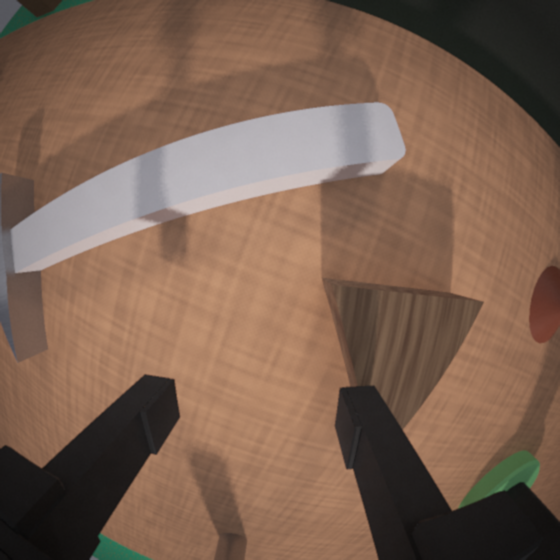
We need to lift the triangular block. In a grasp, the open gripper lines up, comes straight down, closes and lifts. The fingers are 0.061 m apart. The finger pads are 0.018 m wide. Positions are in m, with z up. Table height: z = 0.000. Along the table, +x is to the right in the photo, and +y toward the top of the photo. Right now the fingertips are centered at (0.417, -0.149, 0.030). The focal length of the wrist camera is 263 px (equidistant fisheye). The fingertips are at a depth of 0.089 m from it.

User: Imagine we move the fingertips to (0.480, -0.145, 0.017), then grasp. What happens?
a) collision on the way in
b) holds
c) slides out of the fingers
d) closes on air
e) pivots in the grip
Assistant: b
